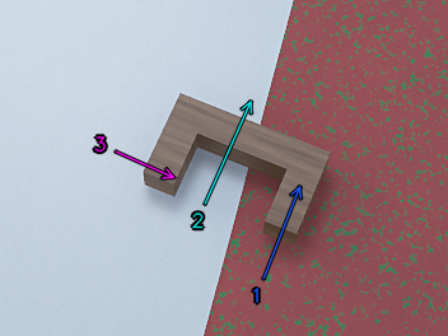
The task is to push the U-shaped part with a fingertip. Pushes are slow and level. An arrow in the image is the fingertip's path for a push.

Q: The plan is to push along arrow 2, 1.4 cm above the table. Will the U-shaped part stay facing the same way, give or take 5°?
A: No.
